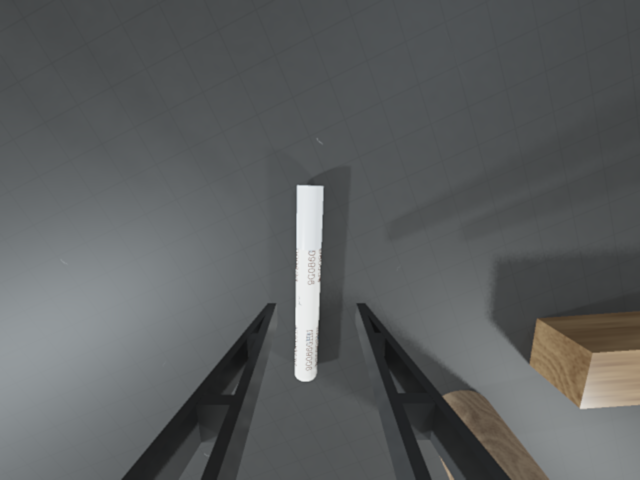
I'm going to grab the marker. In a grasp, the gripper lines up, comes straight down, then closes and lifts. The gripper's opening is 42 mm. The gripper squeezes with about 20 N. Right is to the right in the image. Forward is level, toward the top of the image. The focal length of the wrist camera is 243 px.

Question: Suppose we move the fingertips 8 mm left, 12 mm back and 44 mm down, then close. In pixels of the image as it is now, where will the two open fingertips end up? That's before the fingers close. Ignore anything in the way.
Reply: (276, 296) and (334, 296)

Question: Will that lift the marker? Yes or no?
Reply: Yes

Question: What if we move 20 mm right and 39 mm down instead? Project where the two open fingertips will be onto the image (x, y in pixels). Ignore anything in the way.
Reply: (315, 283) and (376, 282)

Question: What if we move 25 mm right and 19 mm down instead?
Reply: (322, 296) and (391, 296)
